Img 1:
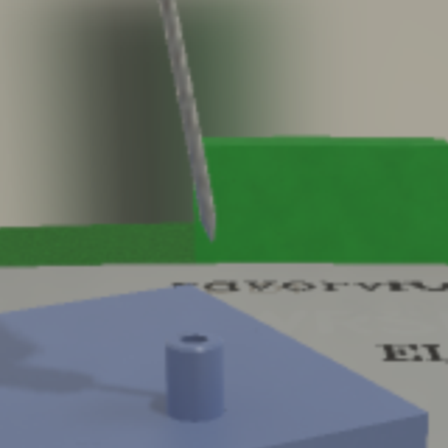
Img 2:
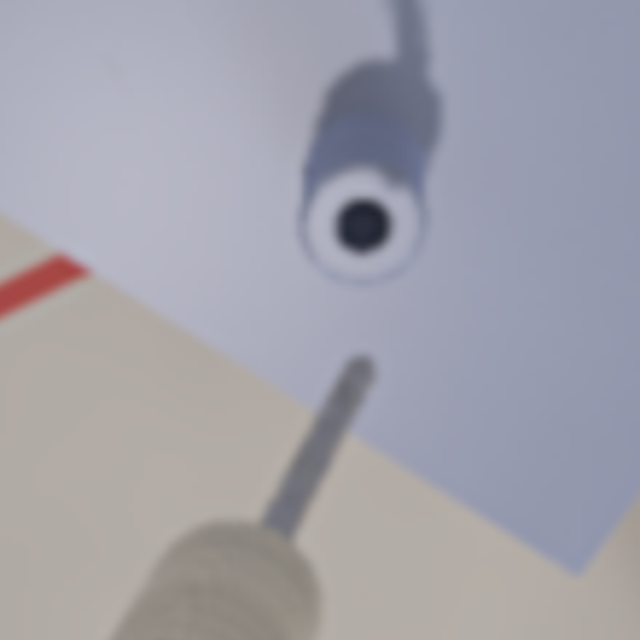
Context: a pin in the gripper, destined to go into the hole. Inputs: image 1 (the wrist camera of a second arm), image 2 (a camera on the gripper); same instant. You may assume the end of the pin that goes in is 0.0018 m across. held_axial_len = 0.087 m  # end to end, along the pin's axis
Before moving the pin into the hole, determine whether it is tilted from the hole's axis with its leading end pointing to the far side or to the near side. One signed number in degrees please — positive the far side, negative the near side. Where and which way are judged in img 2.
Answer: 3.8

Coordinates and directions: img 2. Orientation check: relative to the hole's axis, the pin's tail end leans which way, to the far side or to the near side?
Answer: near side
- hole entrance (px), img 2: (363, 226)

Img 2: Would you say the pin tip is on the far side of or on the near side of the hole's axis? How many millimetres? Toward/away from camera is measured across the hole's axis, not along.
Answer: far side, 3 mm
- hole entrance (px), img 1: (194, 339)
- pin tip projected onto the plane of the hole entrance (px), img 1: (214, 341)
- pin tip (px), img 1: (212, 241)
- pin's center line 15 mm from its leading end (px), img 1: (190, 121)
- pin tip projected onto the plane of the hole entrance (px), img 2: (370, 270)
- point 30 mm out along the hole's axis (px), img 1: (186, 97)
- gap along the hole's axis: 13 mm
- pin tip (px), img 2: (368, 356)
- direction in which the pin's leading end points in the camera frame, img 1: [0.21, 0.85, 0.48]
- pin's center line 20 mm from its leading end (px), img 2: (294, 496)

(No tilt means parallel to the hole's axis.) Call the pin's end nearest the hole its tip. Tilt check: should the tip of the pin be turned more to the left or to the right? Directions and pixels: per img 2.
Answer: left

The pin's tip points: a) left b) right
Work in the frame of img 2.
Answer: b
